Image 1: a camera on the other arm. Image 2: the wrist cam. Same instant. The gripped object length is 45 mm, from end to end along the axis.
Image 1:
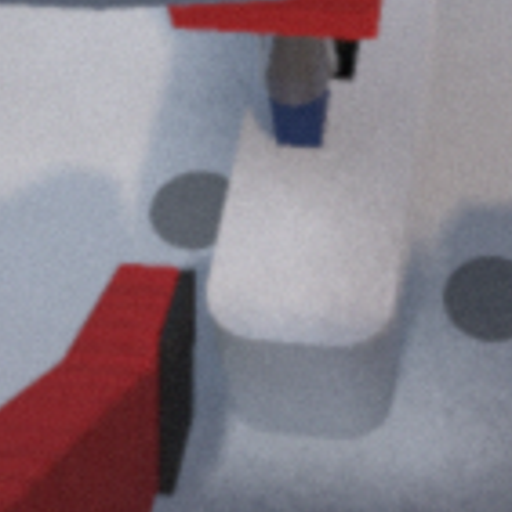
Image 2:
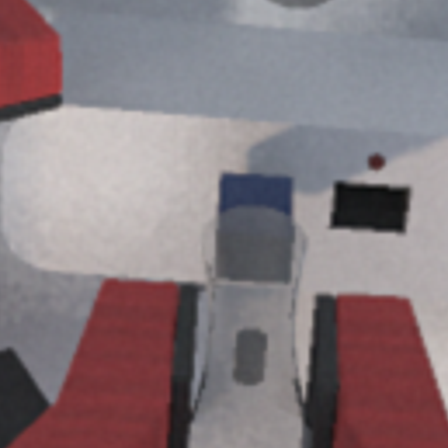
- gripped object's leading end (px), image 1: (303, 121)
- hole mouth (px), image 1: (334, 52)
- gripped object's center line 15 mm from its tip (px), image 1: (293, 43)
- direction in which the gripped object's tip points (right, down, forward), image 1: [0.00, 0.62, 0.78]
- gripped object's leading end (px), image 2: (255, 195)
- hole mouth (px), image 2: (370, 207)
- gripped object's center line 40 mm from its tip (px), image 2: (250, 410)
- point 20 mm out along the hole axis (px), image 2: (379, 307)
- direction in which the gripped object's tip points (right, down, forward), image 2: [-0.01, -0.38, 0.93]
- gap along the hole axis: 2.5 mm
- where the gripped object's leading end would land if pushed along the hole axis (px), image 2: (255, 183)
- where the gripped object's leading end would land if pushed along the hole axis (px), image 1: (304, 133)
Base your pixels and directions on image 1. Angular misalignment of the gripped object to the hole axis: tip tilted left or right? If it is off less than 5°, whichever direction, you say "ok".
ok
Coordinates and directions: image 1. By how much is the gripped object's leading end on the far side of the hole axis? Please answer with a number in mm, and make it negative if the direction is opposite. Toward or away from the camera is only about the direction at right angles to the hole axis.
-12.4
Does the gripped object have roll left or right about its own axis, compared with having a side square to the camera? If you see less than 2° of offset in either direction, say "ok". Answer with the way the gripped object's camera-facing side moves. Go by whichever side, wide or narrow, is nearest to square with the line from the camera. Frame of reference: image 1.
left
